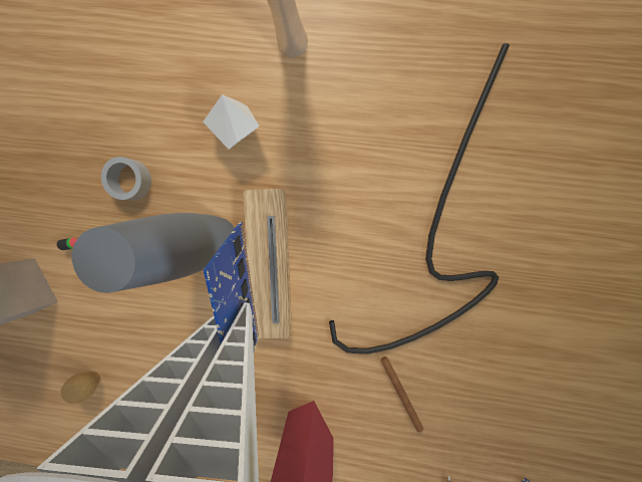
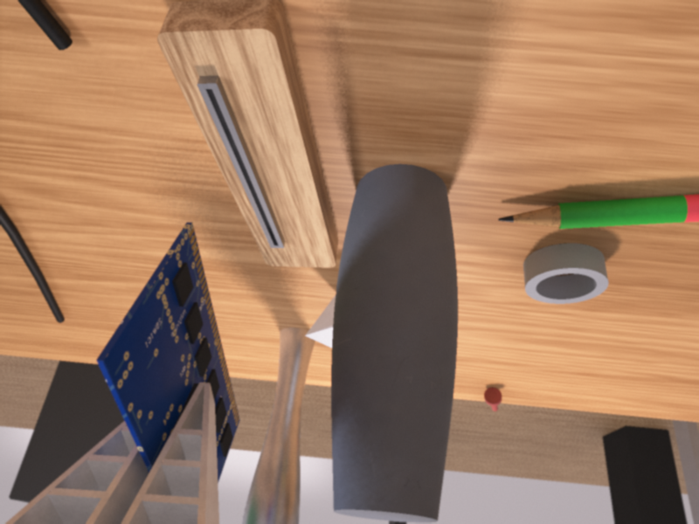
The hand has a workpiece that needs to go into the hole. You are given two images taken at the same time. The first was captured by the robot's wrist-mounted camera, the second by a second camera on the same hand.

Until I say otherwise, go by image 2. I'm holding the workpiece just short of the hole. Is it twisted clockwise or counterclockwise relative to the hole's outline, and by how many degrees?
Clockwise, 3 degrees.
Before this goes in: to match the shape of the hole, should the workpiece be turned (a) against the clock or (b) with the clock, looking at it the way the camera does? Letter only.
a
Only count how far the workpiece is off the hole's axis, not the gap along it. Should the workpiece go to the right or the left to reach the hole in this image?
The left
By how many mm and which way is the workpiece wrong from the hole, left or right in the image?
1 mm right
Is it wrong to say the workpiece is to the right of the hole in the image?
No
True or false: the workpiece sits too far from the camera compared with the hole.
True
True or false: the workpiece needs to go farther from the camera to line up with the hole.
False
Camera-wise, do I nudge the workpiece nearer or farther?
nearer
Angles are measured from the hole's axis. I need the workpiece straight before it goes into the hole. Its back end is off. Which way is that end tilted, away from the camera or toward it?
Toward the camera.
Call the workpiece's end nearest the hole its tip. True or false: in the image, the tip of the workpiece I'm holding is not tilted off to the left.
True
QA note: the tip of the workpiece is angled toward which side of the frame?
Right
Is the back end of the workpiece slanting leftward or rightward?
It slants leftward.
